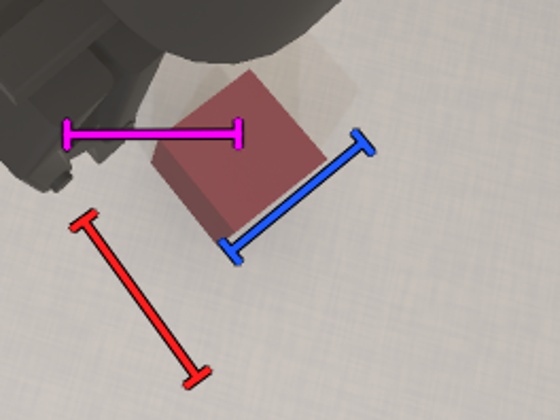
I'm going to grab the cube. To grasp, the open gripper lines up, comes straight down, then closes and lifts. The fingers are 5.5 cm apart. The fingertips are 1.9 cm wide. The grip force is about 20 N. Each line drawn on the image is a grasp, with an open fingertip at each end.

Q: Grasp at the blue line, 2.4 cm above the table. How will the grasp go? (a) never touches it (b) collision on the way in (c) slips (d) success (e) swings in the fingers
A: d
